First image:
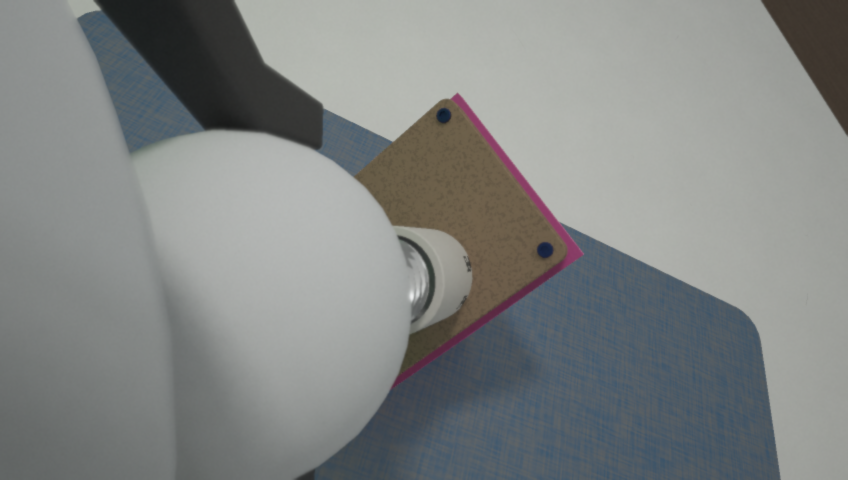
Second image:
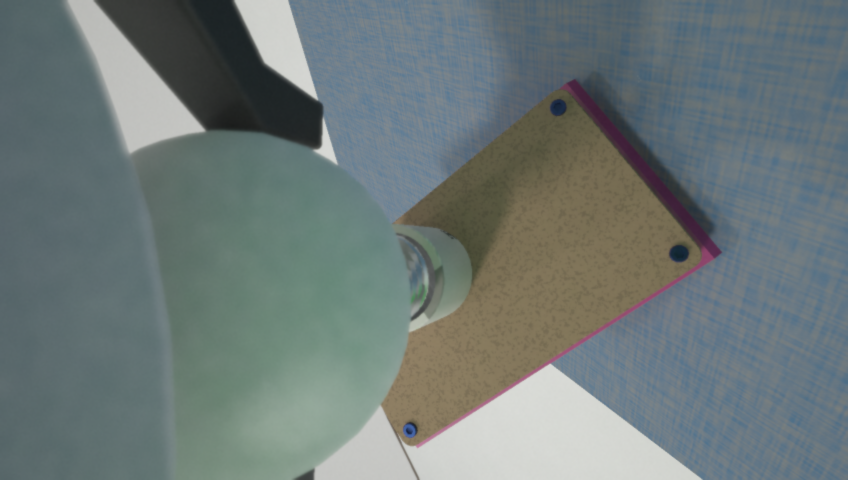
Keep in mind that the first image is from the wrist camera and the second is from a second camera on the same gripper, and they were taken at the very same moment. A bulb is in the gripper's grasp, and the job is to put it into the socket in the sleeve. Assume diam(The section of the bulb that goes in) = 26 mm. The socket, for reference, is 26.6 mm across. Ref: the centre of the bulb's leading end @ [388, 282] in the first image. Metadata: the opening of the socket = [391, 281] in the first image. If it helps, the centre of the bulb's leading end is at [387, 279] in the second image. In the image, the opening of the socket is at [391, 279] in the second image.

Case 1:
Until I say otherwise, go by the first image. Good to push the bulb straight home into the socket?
Yes. It's lined up and straight, so slide it straight in.
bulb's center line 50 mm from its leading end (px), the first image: [276, 299]
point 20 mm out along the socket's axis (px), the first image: [358, 286]
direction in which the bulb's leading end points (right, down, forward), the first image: [0.35, 0.02, 0.94]
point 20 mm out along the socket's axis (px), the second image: [358, 284]
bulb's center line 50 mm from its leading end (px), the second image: [275, 299]
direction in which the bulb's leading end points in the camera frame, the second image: [0.35, 0.00, 0.94]
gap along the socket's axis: 2 mm
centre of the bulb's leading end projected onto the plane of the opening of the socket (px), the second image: [391, 278]
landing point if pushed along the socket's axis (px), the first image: [391, 281]
